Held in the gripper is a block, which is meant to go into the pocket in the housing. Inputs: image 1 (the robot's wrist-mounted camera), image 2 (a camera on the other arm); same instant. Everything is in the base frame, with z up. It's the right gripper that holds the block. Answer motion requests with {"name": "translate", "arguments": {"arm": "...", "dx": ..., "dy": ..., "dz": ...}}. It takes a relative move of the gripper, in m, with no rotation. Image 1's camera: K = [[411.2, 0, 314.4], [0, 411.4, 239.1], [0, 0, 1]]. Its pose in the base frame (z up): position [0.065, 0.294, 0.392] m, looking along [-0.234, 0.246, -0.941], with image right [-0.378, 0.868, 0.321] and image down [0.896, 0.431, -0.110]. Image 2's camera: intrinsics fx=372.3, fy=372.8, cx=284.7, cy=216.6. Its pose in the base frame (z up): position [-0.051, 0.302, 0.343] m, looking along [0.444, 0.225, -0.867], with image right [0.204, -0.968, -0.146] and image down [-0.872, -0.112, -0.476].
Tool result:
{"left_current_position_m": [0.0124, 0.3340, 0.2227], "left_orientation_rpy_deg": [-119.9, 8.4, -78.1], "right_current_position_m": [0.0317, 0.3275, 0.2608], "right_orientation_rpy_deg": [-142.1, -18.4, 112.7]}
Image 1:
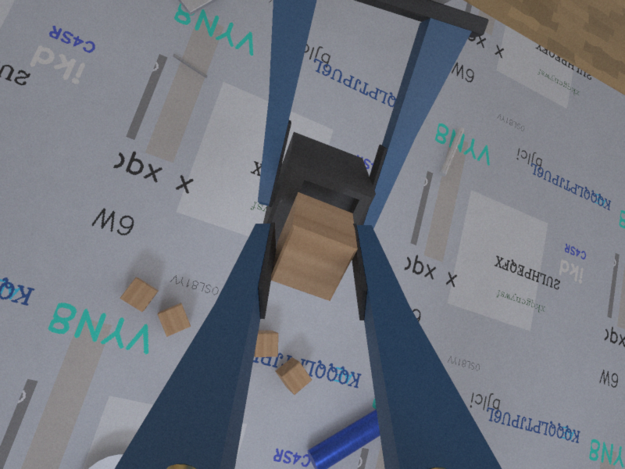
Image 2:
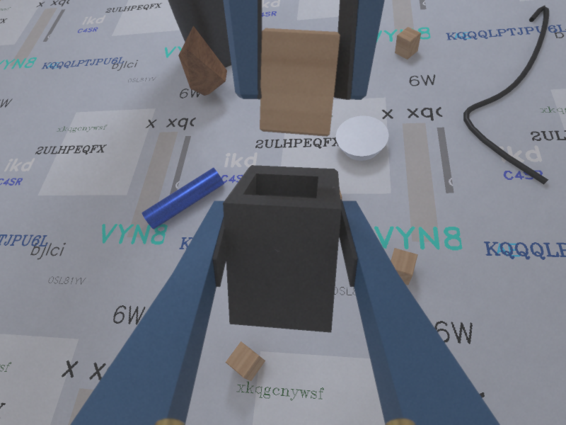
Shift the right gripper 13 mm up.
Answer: {"name": "translate", "arguments": {"arm": "right", "dx": 0.0000, "dy": 0.0000, "dz": 0.0130}}
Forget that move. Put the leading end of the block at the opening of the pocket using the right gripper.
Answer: {"name": "translate", "arguments": {"arm": "right", "dx": -0.0104, "dy": 0.0051, "dz": -0.0174}}
